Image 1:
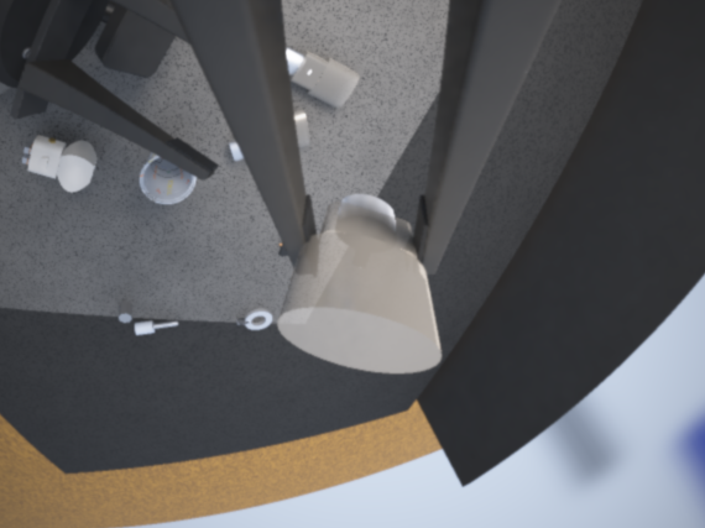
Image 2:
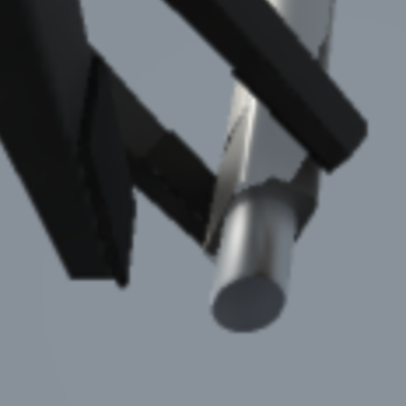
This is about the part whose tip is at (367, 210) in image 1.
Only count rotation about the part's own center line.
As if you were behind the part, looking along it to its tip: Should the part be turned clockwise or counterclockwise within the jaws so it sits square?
counterclockwise
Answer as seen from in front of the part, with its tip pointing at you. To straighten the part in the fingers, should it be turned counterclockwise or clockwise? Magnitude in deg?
clockwise, 18°
